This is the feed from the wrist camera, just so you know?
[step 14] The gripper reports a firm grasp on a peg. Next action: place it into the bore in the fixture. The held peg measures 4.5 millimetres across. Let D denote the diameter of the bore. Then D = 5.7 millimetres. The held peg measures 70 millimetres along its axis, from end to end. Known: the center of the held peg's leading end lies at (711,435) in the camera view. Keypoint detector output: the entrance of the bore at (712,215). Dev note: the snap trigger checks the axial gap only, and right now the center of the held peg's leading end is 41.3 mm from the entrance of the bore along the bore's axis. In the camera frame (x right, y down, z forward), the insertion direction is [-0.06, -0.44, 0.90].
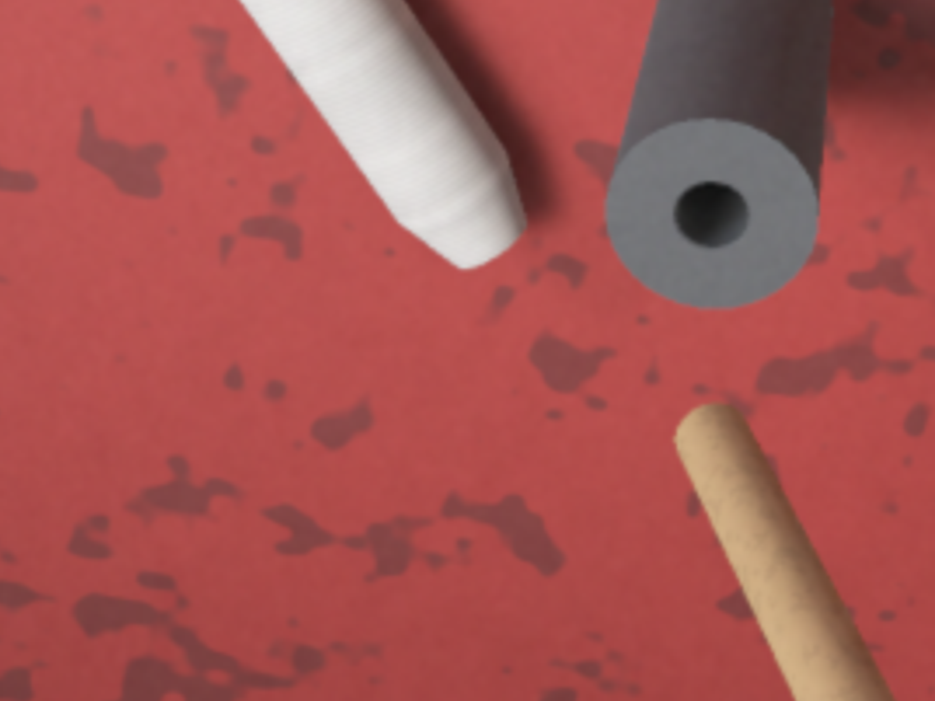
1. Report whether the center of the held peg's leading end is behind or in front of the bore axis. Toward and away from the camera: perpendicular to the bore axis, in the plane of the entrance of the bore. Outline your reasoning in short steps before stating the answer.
Tip at (711,435), bore at (712,215)
Gap along the axis ≈ 41.3 mm
Pushed straight in, it lands at (750,152)
Its miss has a component of 68.3 px toward the viewer
Scale that way ≈ 11.65 px/mm
Offset = 68.3 / 11.65 = 5.9 mm
Final answer: In front

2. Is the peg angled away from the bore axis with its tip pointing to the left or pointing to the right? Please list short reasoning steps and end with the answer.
Tip at (711,435)
20 mm back along its center line: (805,620)
If it were straight, that would be at (684,632)
The difference has a component of 117.3 px to the right
At about 18.74 px/mm, that's 117.3 / 18.74 = 6.3 mm
Its back end leans asin(6.3 / 20) = 18° that way, so its tip points to the left
Final answer: Left
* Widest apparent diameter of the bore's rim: 74 px
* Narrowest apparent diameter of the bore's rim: 65 px
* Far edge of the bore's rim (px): (707,248)
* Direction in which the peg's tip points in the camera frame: [-0.37, -0.42, 0.83]
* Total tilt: 18°
